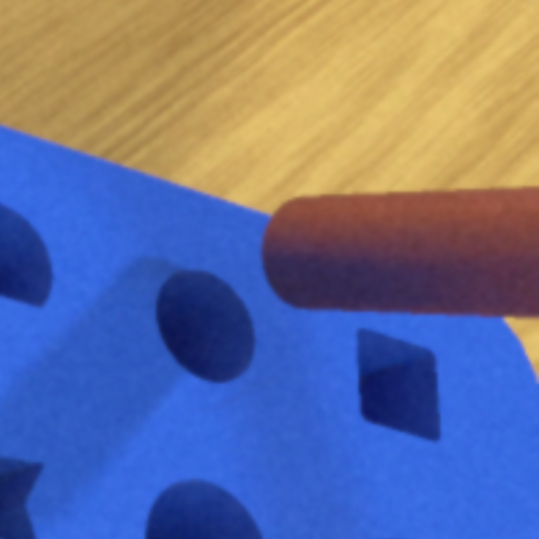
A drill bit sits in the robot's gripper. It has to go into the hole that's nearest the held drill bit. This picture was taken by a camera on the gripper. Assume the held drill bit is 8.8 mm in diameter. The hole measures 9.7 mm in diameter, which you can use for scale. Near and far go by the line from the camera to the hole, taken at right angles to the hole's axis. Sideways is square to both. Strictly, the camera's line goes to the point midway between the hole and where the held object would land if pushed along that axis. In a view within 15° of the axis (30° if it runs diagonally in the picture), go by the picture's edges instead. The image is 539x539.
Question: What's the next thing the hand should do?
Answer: Swing the drill bit's back end 19° toward the top of the picture and 8° further from the camera, pivoting on its leading end. Shift the drill bit 1.7 mm toward the bottom of the picture and 3.7 mm nearer to the camera. Then slide it straight in.
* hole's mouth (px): (206, 325)
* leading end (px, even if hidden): (297, 252)
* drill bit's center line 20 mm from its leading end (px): (512, 252)
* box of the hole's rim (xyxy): [156, 269, 255, 382]
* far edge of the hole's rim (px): (244, 304)
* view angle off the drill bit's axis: 43°
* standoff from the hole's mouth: 8.7 mm
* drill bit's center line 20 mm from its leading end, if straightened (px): (498, 147)
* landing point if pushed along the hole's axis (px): (225, 290)
